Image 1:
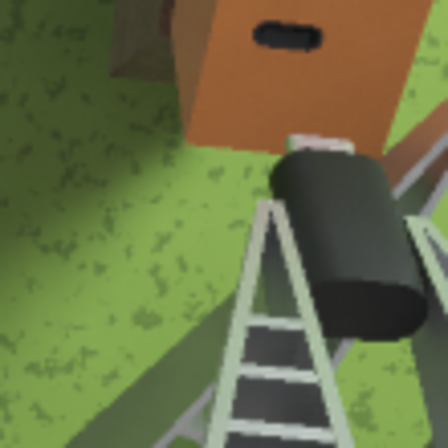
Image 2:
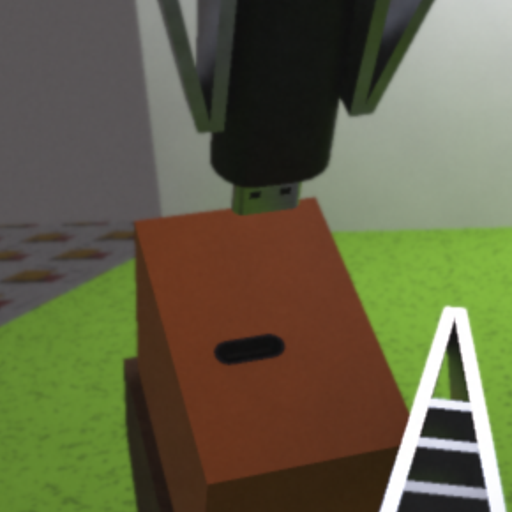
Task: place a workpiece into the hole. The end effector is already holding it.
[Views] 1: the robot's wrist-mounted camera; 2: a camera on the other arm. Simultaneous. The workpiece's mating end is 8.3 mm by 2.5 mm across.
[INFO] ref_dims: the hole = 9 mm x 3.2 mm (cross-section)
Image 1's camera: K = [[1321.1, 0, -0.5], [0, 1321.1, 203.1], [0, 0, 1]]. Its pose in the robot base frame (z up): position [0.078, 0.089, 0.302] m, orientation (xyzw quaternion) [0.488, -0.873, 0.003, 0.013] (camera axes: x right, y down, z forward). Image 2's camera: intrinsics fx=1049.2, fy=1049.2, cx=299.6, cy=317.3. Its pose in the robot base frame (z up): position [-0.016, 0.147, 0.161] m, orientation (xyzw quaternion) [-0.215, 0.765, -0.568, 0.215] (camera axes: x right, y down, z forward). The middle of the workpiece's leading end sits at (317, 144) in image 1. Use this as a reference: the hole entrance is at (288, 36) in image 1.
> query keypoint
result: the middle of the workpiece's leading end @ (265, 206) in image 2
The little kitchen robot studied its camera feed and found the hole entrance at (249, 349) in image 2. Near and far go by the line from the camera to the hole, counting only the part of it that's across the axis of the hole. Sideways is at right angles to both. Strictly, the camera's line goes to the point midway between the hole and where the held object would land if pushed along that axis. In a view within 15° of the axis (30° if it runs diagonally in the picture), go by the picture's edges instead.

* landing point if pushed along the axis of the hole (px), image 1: (288, 36)
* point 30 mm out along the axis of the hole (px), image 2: (267, 189)
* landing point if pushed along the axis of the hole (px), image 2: (249, 349)
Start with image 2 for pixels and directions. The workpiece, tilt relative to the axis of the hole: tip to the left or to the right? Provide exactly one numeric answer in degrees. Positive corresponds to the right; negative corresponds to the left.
0
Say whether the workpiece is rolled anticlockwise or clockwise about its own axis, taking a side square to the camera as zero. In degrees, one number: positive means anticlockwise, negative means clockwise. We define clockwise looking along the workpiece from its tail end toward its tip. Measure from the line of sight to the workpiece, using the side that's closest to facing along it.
+20
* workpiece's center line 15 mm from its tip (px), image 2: (276, 105)
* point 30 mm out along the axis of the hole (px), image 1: (321, 157)
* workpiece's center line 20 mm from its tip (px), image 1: (345, 245)
